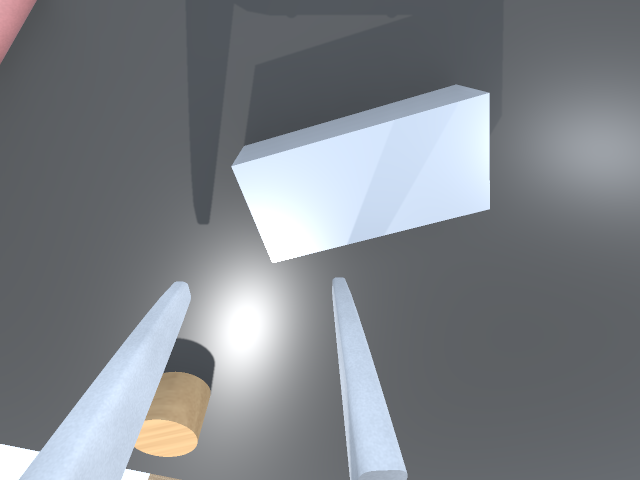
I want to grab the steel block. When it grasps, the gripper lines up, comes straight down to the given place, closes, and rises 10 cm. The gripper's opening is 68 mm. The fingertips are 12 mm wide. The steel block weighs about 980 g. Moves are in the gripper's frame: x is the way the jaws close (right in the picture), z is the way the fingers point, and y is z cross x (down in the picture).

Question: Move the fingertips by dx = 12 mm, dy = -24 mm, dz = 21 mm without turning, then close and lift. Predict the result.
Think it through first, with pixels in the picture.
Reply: Open fingertips: (216, 225) and (353, 222)
Their height above the table: 5 mm
Way in: a finger hits the steel block at (369, 238).
Answer: A finger hits the steel block on the way in.

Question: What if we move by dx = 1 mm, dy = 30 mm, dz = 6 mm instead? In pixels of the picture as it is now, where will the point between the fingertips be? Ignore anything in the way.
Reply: (269, 324)

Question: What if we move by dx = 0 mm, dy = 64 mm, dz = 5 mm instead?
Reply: (272, 368)

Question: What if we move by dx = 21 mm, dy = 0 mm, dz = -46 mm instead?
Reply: (304, 368)
